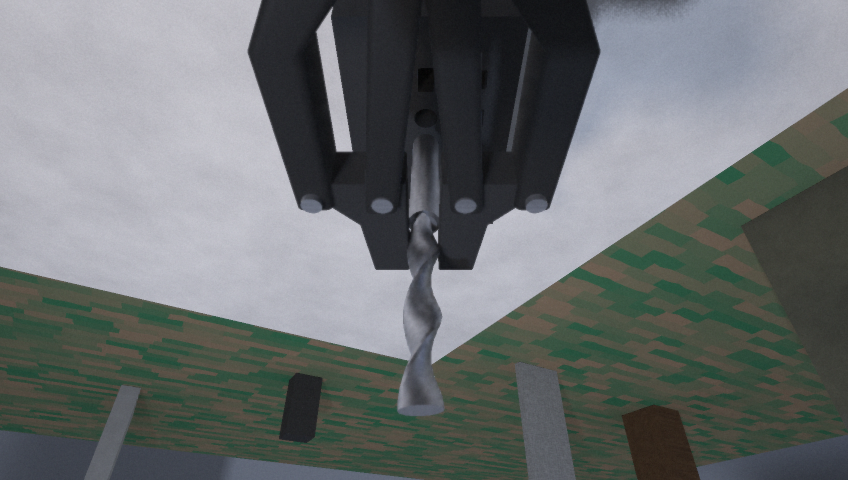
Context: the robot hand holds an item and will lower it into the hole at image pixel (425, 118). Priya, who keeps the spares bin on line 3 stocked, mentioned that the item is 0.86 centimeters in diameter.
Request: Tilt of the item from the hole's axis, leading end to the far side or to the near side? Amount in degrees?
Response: far side, 12°
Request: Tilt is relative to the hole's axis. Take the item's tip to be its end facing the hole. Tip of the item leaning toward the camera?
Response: No
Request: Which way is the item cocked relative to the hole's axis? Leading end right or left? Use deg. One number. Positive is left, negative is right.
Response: -1
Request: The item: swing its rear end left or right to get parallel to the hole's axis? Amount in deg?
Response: right, 1°
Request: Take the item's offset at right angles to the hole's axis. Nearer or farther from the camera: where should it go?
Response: farther
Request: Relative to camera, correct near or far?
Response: Far
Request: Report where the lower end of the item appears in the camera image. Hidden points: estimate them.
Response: (425, 144)
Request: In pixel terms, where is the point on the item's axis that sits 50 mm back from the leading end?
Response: (423, 240)
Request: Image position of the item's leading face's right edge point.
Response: (435, 144)
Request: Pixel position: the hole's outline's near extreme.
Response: (425, 108)
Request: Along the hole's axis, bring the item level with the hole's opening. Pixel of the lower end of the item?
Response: (425, 101)
